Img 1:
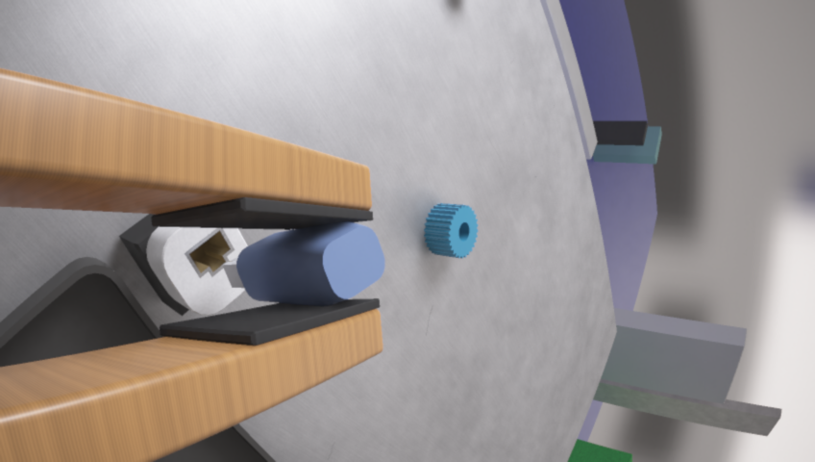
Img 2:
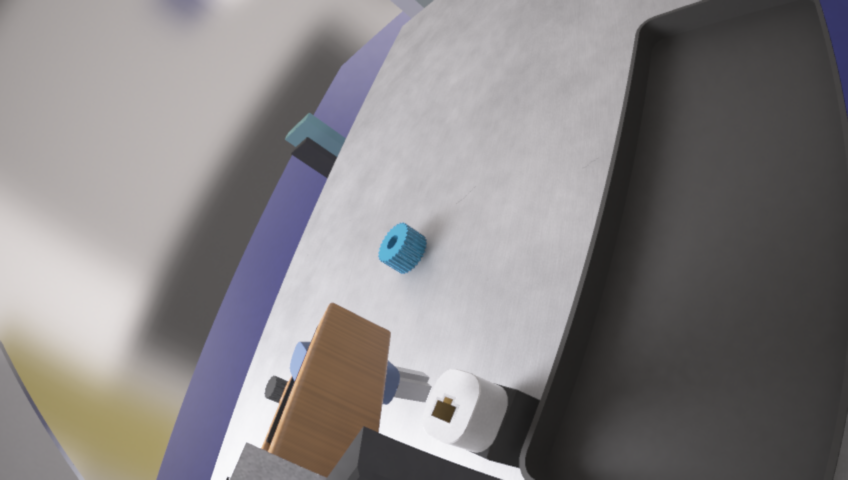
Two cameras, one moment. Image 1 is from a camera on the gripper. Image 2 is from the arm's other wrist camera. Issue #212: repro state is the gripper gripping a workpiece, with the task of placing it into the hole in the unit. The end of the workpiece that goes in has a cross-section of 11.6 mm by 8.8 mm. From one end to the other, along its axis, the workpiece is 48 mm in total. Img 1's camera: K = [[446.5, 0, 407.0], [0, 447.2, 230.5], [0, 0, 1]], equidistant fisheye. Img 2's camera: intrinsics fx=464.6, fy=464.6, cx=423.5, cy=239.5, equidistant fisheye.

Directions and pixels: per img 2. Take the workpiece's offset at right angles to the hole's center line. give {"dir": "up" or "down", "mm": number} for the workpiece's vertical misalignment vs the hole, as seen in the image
{"dir": "up", "mm": 5.1}

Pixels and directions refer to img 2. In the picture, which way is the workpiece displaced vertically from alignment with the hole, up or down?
Up

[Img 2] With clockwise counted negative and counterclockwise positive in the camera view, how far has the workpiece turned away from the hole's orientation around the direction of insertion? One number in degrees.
-12.4°

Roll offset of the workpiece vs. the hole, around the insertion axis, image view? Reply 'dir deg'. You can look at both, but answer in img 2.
cw 12.4

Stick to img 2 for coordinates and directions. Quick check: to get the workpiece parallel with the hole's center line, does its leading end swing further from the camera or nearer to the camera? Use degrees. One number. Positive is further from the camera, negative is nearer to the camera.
3.3

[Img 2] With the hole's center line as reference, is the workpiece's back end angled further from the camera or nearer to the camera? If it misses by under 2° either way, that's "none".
Further

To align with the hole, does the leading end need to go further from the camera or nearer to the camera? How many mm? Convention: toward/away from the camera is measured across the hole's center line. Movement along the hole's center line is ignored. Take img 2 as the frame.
Nearer, 2.4 mm

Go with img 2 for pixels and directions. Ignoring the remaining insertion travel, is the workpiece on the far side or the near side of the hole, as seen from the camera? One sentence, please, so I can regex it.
It is on the far side.

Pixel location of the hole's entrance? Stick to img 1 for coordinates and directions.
(210, 251)

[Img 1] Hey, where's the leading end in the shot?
(243, 267)

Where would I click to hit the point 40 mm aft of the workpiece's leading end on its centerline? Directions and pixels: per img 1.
(329, 263)

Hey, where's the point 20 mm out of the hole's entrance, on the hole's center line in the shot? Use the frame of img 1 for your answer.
(242, 261)

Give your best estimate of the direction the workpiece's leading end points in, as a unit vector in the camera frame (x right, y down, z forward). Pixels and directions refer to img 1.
[-0.72, 0.09, 0.69]

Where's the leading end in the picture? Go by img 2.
(421, 388)

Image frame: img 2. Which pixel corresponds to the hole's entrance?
(443, 411)

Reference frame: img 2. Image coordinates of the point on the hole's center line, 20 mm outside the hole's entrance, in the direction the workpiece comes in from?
(403, 395)

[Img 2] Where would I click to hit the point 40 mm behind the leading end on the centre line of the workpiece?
(320, 367)

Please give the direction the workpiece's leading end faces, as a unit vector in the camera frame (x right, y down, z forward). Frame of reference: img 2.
[0.81, 0.32, 0.49]

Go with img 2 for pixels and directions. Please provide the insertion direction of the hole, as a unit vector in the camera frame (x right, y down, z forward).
[0.73, 0.48, 0.49]

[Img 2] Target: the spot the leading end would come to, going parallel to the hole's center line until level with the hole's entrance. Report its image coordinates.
(444, 397)

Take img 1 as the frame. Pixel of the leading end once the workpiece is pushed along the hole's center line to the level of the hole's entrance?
(224, 260)
